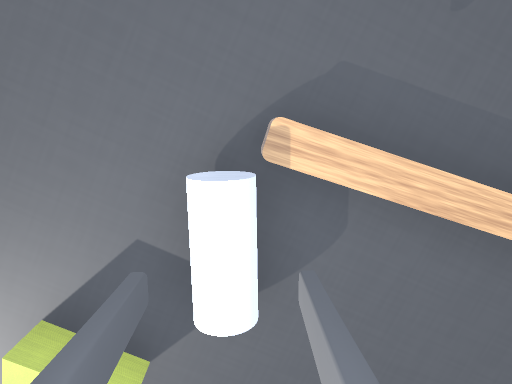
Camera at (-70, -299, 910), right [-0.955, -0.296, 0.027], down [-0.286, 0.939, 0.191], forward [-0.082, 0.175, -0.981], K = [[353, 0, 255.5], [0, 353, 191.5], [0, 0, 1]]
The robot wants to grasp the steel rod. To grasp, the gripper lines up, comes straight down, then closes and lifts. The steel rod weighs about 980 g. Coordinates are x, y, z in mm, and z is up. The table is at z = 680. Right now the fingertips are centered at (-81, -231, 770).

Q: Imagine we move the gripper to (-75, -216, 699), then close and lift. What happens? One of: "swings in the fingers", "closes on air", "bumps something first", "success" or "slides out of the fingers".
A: success

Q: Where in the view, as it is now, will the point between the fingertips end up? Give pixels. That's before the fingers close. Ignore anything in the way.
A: (215, 254)

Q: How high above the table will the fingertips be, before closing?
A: 19 mm
